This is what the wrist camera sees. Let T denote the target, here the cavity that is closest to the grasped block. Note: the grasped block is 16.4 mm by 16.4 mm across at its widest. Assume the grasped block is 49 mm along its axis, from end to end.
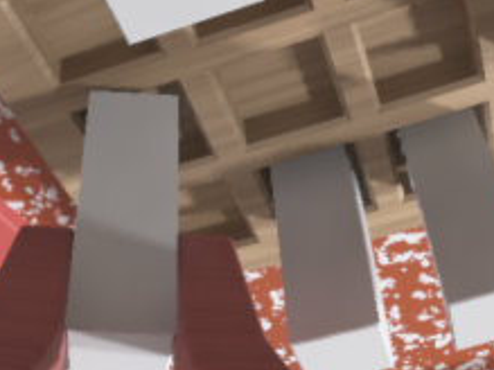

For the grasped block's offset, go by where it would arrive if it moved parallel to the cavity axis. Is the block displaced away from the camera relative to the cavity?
No

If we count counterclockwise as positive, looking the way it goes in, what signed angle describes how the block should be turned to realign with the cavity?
26°

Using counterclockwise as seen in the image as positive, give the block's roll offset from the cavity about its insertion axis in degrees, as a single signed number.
-26

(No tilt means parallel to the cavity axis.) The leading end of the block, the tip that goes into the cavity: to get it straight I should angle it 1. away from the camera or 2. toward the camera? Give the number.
1

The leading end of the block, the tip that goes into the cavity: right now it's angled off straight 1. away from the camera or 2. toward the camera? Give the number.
2

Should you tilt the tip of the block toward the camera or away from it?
away

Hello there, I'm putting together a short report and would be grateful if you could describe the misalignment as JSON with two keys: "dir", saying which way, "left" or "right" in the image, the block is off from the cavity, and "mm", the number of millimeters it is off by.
{"dir": "left", "mm": 3}
